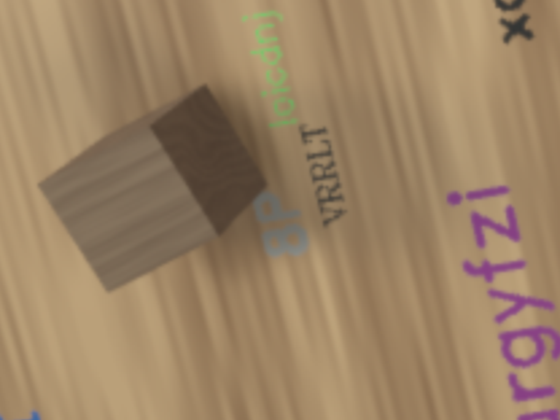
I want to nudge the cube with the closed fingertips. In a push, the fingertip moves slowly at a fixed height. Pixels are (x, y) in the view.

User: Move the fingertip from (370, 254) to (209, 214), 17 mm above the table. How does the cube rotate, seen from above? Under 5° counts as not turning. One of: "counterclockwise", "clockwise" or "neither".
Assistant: neither
